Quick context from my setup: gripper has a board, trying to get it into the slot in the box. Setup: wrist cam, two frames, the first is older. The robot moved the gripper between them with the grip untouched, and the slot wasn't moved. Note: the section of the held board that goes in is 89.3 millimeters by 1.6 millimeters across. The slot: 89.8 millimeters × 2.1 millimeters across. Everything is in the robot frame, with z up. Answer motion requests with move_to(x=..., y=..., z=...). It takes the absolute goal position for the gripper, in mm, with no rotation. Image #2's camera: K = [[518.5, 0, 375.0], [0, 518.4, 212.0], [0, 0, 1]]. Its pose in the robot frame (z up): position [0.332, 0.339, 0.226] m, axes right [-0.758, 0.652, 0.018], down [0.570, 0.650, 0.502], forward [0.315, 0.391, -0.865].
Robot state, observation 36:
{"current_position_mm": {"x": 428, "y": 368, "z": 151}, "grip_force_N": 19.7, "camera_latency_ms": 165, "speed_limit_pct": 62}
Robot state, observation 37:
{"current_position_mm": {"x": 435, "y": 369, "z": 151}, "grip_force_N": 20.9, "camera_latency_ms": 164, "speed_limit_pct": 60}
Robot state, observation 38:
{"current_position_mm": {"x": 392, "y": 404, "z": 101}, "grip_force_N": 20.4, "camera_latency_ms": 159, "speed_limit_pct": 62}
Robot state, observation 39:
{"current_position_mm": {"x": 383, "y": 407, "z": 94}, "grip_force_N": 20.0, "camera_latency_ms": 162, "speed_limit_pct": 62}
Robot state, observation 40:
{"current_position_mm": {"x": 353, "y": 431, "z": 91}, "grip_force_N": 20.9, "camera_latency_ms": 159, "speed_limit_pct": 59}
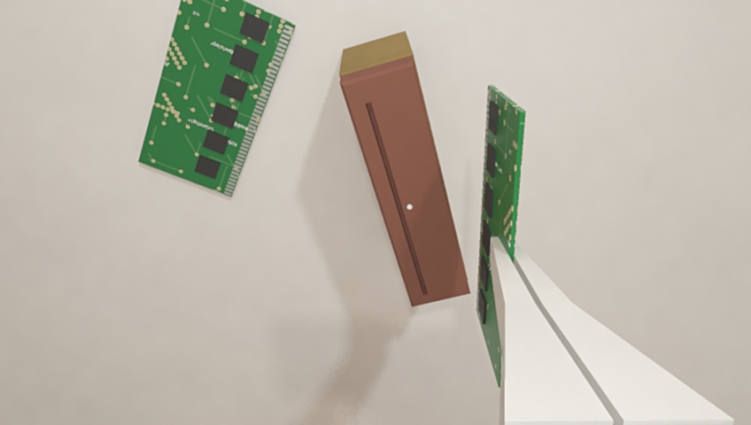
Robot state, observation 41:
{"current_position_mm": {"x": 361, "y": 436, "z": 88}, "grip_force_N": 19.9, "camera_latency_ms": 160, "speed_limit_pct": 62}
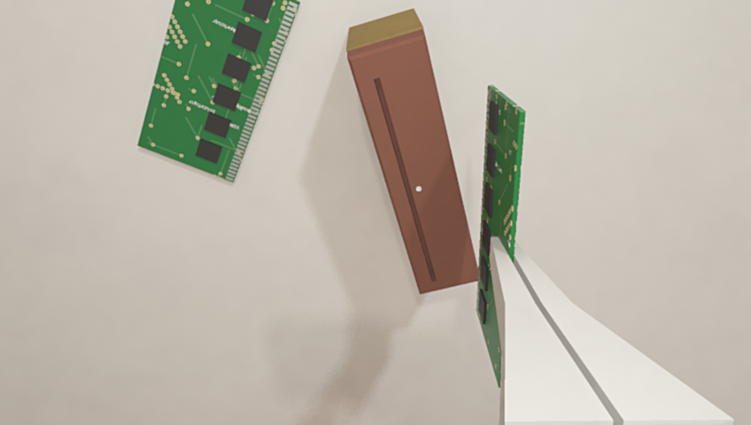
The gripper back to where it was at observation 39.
move_to(x=383, y=407, z=94)
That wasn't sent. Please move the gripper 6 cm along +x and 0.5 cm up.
move_to(x=421, y=436, z=93)
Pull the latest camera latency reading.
160 ms
